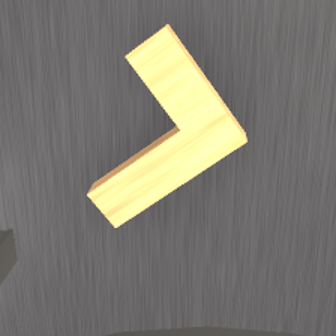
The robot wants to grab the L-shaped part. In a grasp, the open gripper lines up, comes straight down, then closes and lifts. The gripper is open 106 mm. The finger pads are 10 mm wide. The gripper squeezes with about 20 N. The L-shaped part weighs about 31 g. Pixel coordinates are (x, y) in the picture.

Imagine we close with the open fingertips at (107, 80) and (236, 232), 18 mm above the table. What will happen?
The fingers miss it, and close on air.
